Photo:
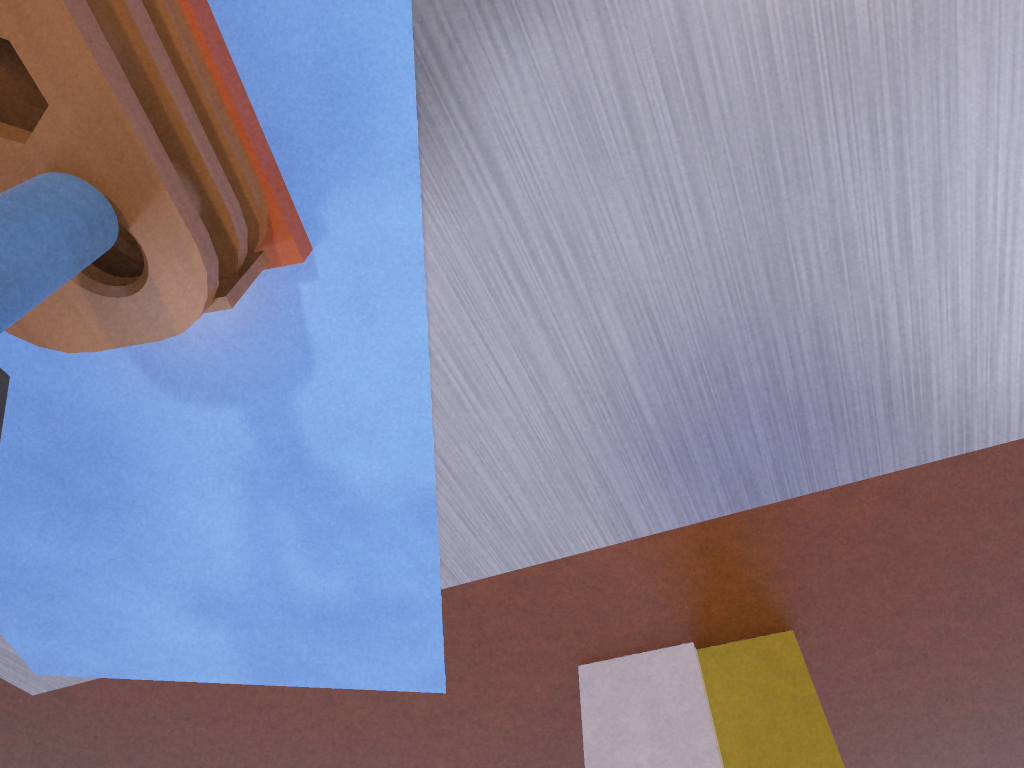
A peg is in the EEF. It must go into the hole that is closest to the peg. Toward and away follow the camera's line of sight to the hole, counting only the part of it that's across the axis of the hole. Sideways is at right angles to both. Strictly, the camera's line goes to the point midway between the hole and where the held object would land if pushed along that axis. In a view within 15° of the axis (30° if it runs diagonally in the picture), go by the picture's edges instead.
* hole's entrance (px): [97, 254]
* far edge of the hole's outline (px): [70, 271]
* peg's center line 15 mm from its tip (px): [25, 244]
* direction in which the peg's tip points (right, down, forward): [-0.08, -0.56, 0.83]
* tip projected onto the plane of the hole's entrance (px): [81, 210]

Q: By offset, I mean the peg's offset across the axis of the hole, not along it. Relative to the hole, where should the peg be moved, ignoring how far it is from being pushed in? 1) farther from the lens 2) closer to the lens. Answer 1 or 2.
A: 1

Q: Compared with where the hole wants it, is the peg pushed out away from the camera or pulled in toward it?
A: Pulled in

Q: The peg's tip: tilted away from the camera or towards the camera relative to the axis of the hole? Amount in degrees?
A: away, 6.4°

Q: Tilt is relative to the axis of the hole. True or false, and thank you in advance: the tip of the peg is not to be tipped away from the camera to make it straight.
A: True
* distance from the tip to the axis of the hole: 9 mm
